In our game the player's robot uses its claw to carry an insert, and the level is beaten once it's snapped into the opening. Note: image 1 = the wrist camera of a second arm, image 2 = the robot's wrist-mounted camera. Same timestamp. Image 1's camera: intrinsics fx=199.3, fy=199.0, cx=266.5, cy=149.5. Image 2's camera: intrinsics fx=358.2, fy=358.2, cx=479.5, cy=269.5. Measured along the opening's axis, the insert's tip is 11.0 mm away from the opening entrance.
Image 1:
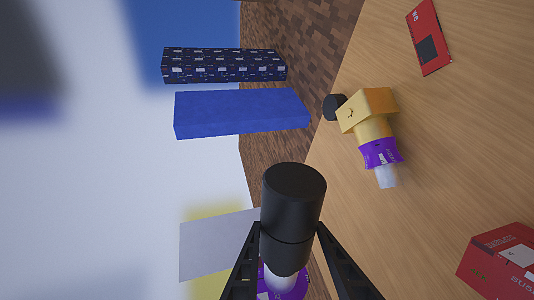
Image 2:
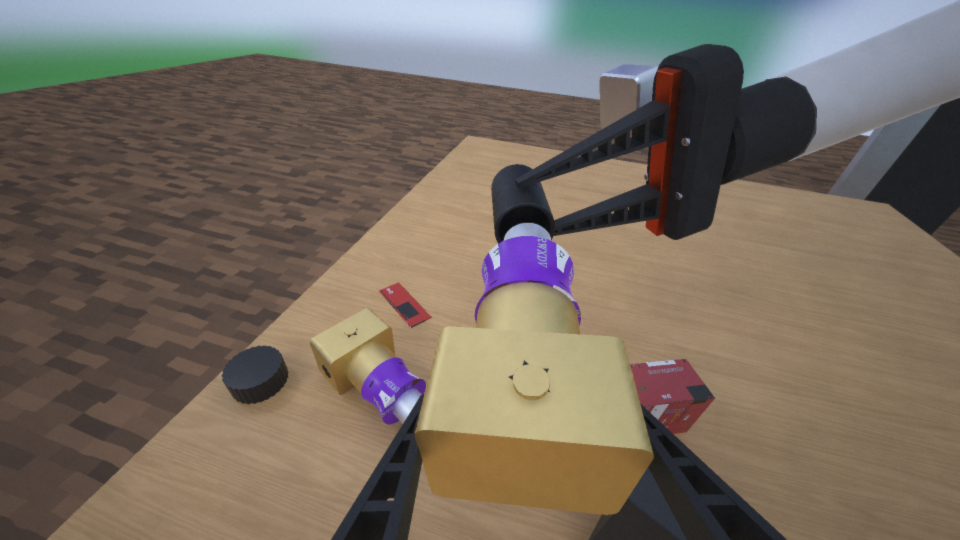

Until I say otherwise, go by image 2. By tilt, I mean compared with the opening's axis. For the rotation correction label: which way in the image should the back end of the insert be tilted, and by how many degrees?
Right, 7°
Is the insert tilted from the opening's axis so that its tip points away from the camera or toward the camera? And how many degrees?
1° toward
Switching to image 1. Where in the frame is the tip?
(282,258)
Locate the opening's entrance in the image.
(284,248)
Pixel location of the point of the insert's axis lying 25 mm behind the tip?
(280,274)
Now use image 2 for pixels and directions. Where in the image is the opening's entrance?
(524,231)
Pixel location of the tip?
(527,241)
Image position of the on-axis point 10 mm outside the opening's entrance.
(527,240)
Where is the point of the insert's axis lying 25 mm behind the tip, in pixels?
(527,272)
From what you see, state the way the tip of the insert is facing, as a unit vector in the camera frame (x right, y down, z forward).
[0.10, -0.64, 0.76]
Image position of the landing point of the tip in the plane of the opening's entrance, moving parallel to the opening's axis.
(524,231)
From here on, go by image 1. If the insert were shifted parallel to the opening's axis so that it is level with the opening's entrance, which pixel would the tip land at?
(284,248)
